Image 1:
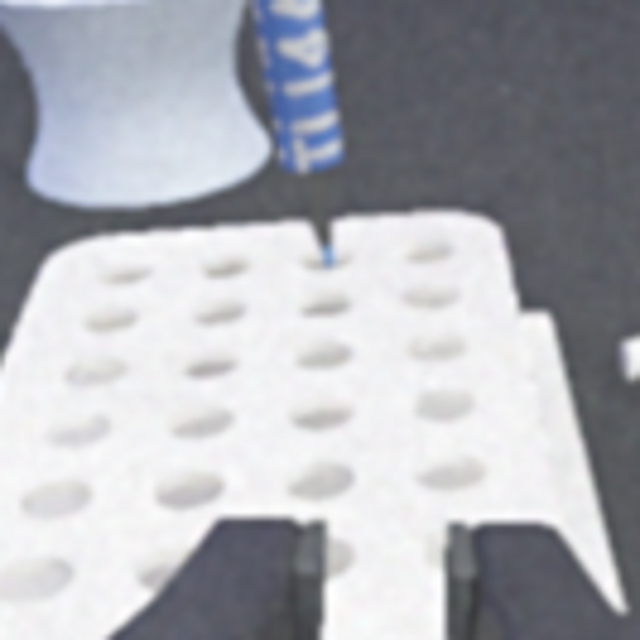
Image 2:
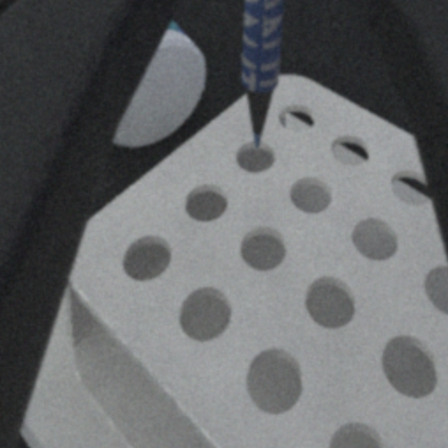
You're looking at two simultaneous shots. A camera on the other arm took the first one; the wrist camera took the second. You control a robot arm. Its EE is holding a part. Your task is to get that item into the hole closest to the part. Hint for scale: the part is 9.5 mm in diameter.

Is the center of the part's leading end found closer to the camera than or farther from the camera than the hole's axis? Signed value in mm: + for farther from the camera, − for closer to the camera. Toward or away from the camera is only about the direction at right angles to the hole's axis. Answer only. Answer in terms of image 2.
-5.1
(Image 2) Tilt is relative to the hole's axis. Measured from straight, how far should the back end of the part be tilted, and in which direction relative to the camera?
3°, toward the camera
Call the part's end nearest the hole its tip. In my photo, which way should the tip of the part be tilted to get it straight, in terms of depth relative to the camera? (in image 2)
Away from the camera
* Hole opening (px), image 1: (319, 480)
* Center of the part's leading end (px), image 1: (330, 271)
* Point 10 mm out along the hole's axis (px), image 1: (313, 431)
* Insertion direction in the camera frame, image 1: [0.06, 0.84, 0.54]
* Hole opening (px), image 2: (263, 247)
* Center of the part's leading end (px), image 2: (256, 146)
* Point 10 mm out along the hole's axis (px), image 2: (264, 219)
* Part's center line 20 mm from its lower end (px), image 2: (260, 77)
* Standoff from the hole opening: 38.9 mm
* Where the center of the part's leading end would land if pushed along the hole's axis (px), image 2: (254, 265)
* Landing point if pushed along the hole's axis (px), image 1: (350, 473)
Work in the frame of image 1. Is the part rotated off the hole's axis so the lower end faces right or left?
Right
